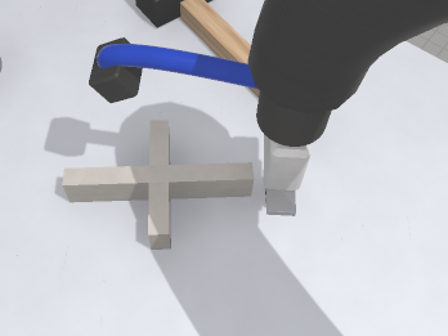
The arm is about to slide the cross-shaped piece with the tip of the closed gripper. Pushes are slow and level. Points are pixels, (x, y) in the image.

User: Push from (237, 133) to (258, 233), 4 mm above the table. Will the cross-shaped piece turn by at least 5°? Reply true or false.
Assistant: true
